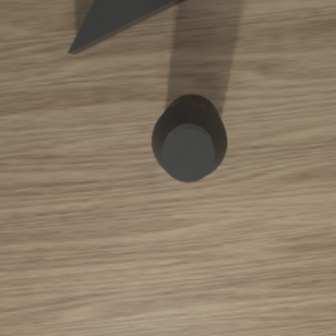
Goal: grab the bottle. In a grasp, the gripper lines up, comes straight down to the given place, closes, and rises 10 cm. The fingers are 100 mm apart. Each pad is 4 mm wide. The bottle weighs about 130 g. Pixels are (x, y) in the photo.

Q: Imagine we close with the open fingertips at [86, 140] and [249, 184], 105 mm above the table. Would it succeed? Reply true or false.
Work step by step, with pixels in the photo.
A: Way in: clear.
The fingers overlap it by 30 mm from their tips.
They meet a corner or a slope.
That's too steep for friction to hold.
Answer: false
